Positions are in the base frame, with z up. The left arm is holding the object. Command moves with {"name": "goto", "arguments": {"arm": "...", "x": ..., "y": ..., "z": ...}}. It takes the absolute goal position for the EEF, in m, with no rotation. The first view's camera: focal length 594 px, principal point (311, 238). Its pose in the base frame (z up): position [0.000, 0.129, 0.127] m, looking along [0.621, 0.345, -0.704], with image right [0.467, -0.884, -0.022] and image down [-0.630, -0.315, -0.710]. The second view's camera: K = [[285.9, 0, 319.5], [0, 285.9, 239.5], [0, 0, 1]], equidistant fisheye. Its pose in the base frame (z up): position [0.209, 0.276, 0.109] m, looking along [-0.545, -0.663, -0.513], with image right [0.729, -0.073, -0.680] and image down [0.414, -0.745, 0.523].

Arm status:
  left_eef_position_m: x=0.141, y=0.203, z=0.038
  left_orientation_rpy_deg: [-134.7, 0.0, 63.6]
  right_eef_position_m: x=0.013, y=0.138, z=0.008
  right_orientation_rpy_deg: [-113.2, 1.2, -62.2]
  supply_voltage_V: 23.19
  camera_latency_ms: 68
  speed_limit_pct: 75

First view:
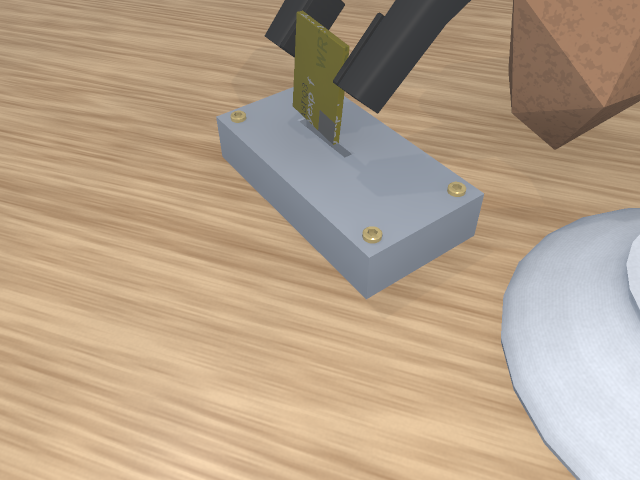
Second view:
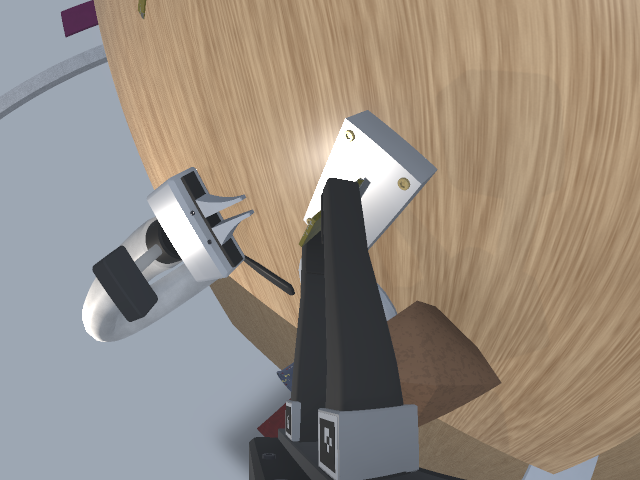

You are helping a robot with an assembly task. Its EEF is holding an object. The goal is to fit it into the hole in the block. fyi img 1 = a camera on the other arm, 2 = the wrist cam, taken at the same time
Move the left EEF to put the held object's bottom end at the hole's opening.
{"name": "goto", "arguments": {"arm": "left", "x": 0.141, "y": 0.200, "z": 0.035}}
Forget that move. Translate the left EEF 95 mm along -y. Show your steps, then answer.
Now at x=0.141, y=0.203, z=0.038
Move by x=0.000, y=-0.095, z=0.000
x: 0.141 + 0.000 = 0.141
y: 0.203 - 0.095 = 0.108
z: 0.038 + 0.000 = 0.038
Answer: {"name": "goto", "arguments": {"arm": "left", "x": 0.141, "y": 0.108, "z": 0.038}}
